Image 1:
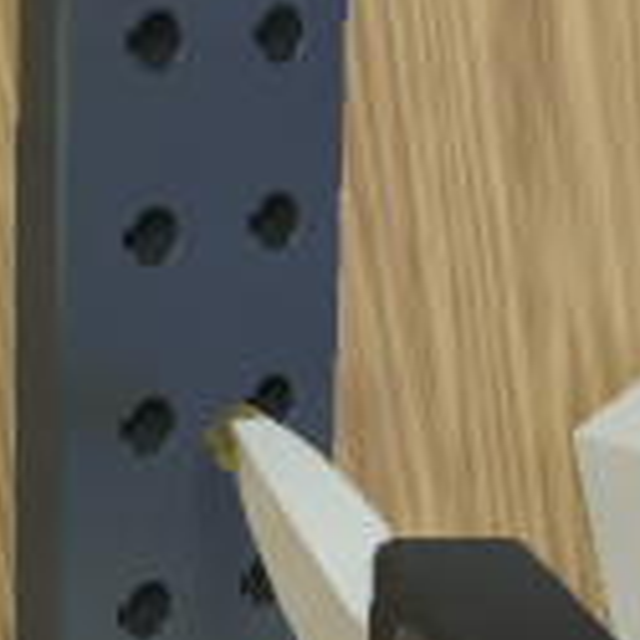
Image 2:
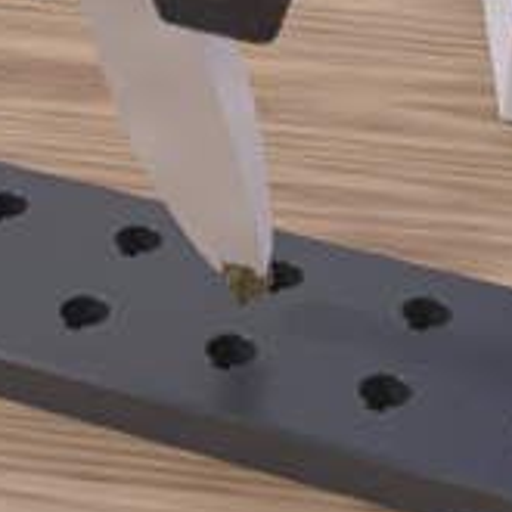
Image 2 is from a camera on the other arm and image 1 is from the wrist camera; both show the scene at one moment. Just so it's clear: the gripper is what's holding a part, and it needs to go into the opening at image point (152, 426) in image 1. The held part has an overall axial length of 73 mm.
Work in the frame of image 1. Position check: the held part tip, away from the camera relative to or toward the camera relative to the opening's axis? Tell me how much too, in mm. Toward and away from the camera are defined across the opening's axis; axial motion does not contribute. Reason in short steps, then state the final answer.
Image 1: tip at (240, 431), opening at (152, 426)
Image 2: tip at (250, 278), opening at (231, 349)
Let g be the gap along the axis, d the offset away from image 1's camera, and s the offset downward in image 1
s ≈ -2.1 mm
In image 1 it looks 7.3 mm out along the axis: 0.69 g + 0.72 d + 0.01 s = 7.3
In image 2 it looks 1.7 mm across the axis (right is positive): 0.67 d + 0.74 s = 1.7
Solving: g = 5.5 mm, d = 4.9 mm
Final answer: away, 4.9 mm

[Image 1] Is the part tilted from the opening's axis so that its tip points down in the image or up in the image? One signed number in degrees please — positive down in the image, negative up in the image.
-13

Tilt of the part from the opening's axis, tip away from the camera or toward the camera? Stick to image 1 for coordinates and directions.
away
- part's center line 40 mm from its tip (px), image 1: (354, 607)
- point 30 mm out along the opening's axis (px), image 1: (417, 516)
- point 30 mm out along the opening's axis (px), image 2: (241, 98)
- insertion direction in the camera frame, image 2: [-0.01, 0.71, 0.70]
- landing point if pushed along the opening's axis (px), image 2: (248, 321)
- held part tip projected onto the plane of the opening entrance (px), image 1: (196, 417)

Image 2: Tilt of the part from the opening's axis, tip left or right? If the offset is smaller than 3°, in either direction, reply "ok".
right
